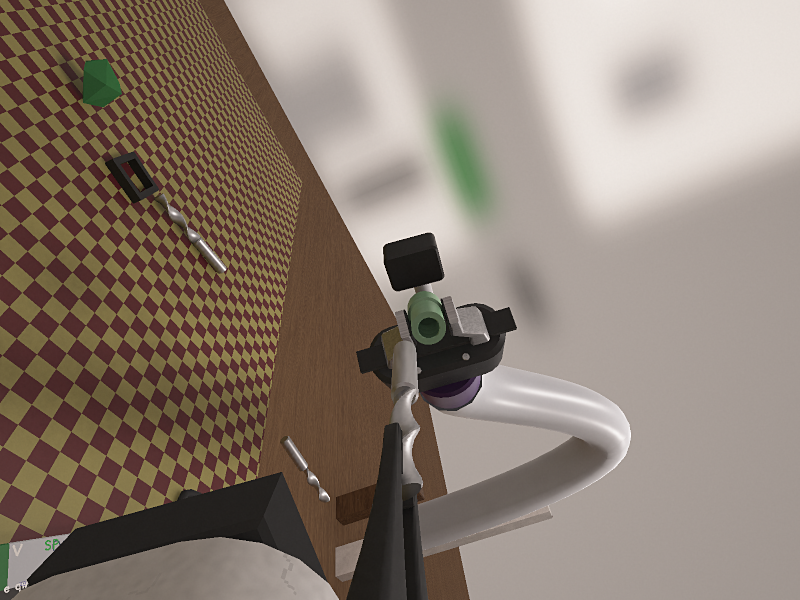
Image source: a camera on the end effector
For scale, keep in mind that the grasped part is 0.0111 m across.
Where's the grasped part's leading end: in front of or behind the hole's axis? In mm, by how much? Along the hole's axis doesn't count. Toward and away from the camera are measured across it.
2 mm behind
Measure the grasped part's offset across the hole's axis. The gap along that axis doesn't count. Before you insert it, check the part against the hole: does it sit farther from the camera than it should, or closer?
Farther
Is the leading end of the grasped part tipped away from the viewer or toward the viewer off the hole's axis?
toward
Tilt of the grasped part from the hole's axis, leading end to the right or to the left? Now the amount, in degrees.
1° right
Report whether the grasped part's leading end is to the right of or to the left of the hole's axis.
left
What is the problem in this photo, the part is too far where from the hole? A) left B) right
A
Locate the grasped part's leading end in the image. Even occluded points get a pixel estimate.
(404, 350)
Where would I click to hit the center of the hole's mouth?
(428, 328)
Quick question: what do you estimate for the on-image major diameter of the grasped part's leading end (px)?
18
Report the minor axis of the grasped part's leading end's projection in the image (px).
17
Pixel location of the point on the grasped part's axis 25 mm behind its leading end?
(404, 373)
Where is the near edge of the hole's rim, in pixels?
(427, 317)
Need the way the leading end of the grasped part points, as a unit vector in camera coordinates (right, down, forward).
[0.01, -0.30, 0.95]
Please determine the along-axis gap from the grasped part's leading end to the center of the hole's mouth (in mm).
26
